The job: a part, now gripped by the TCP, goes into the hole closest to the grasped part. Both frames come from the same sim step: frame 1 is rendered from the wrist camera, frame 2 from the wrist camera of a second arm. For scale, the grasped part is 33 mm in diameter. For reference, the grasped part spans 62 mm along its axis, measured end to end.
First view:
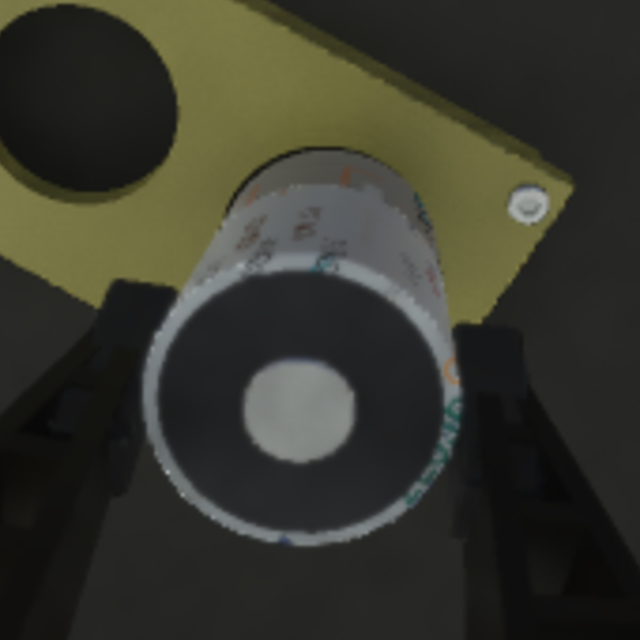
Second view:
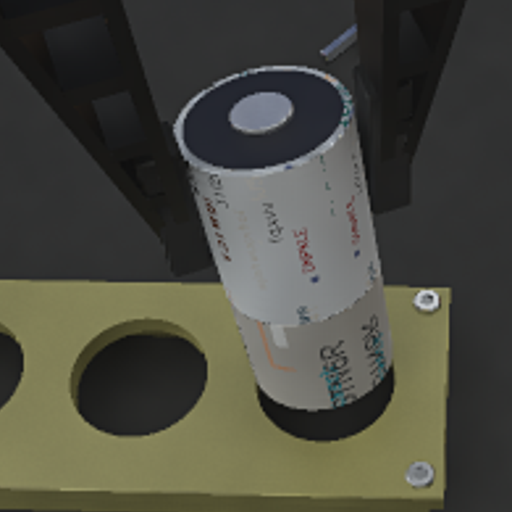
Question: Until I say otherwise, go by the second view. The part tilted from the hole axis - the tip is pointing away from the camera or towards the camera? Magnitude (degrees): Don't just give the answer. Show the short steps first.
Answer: Tip at (323, 356)
50 mm back along its center line: (275, 170)
If it were straight, that would be at (295, 202)
The difference has a component of 39.0 px away from the camera
At about 4.13 px/mm, that's 39.0 / 4.13 = 9.4 mm
Its rear end leans asin(9.4 / 50) = 11° that way, so its tip points towards the camera
Answer: Towards, 11 degrees
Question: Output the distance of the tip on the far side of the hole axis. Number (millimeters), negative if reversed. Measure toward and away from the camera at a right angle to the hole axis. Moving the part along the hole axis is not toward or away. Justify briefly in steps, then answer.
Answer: The second view: tip at (323, 356), hole at (325, 380)
The first view: tip at (328, 255), hole at (325, 244)
Let g be the gap along the axis, d the offset away from the second view's camera, and s the offset to the right in the second view
s ≈ 0.5 mm
In the second view it looks 5.3 mm out along the axis: 0.55 g + 0.84 d = 5.3
In the first view it looks 1.7 mm out along the axis: 0.44 g - 0.89 d + 0.15 s = 1.7
Solving: g = 7.1 mm, d = 1.7 mm
Answer: 1.7
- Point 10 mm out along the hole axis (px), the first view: (321, 272)
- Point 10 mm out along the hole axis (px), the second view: (321, 356)
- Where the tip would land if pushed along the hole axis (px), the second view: (326, 373)
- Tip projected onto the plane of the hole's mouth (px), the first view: (331, 235)
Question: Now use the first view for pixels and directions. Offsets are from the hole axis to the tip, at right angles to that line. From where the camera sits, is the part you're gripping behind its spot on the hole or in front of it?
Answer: In front
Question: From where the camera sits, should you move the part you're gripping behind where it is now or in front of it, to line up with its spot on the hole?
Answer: Behind
